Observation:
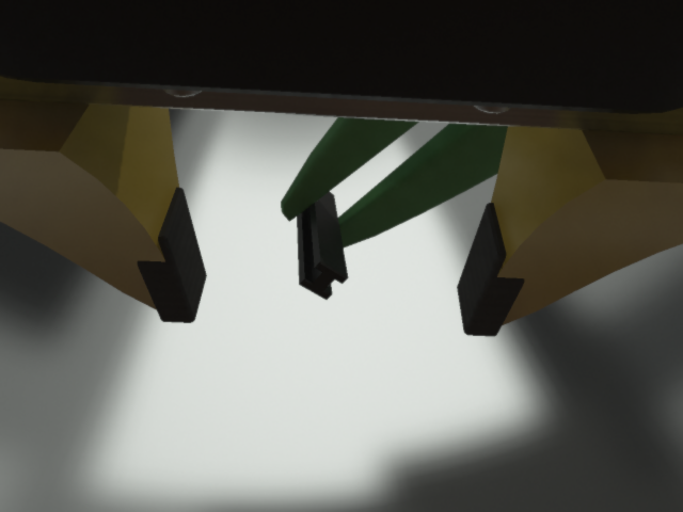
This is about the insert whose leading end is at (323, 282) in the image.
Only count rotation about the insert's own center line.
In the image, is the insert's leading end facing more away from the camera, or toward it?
Toward
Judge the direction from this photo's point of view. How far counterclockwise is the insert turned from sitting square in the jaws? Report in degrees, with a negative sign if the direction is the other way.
+17
